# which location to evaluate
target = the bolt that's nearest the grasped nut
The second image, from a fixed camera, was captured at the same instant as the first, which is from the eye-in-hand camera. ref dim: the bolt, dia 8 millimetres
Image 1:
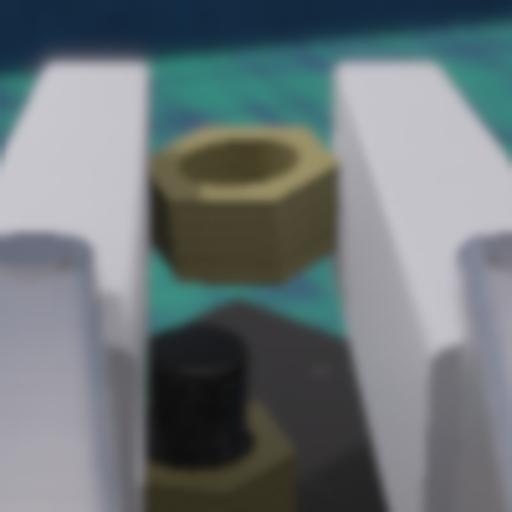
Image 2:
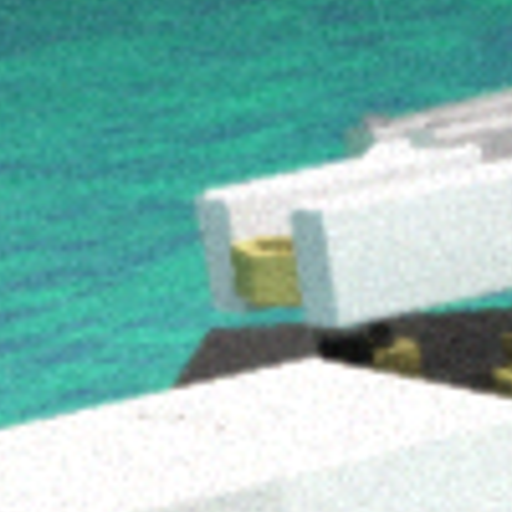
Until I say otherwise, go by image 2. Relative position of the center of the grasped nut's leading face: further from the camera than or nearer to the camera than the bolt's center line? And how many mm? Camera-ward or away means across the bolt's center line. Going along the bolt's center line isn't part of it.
0.1 mm nearer
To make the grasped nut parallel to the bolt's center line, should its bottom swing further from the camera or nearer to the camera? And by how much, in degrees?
3 degrees nearer
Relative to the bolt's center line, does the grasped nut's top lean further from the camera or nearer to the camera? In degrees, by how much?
3 degrees nearer
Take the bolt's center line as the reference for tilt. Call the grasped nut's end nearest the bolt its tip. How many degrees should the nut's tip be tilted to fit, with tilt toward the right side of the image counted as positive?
6°
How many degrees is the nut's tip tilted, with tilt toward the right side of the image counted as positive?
-6°
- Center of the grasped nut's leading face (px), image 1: (246, 246)
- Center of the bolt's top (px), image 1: (195, 345)
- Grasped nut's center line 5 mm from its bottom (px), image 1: (241, 184)
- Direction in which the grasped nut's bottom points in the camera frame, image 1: [0.09, 0.94, 0.33]
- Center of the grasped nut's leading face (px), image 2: (288, 296)
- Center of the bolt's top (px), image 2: (342, 329)
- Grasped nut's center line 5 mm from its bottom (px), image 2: (285, 259)
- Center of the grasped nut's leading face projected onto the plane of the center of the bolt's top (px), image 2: (294, 334)
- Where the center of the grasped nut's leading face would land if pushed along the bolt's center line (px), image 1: (245, 311)
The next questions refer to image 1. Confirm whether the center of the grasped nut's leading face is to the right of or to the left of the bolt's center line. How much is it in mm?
3.6 mm right
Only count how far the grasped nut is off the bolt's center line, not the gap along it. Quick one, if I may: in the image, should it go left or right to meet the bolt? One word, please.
left
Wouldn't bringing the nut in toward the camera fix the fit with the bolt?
Yes
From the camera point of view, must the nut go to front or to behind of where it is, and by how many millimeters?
To front, 5.6 mm
